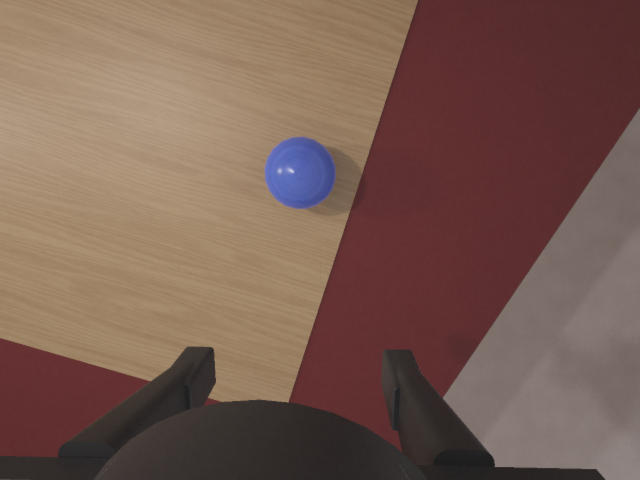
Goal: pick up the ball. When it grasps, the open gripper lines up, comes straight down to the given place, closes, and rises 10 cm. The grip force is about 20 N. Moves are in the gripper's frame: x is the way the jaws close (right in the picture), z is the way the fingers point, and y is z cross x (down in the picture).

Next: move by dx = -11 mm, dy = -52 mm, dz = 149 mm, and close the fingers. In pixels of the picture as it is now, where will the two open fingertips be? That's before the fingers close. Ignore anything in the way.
[261, 183] and [338, 183]

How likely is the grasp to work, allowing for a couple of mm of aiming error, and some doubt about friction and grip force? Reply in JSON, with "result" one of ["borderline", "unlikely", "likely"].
{"result": "likely"}

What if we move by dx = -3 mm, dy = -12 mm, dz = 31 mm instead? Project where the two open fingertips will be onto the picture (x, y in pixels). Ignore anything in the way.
[229, 296] and [363, 297]

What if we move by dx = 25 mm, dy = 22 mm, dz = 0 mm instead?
[292, 425] and [454, 428]

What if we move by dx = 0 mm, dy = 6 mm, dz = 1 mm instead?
[217, 380] and [380, 383]

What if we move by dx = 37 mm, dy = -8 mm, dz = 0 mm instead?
[330, 344] and [501, 347]

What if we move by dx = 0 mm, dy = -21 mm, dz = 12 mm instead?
[223, 291] and [378, 293]

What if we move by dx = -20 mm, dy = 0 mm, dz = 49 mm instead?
[205, 308] and [323, 309]
